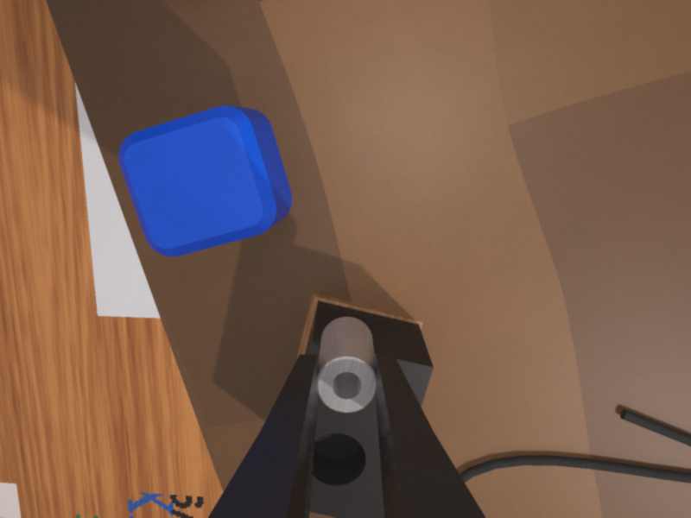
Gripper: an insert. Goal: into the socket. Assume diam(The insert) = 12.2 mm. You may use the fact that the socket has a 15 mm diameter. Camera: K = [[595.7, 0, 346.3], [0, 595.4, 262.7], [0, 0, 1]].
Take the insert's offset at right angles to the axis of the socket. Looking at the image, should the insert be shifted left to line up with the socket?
Yes

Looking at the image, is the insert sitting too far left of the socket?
No

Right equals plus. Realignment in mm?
-2.0 mm

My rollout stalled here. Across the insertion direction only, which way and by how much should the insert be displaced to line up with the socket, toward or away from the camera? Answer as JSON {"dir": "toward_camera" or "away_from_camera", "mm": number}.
{"dir": "away_from_camera", "mm": 32.5}

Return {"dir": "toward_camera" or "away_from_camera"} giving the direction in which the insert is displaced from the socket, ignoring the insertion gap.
{"dir": "toward_camera"}
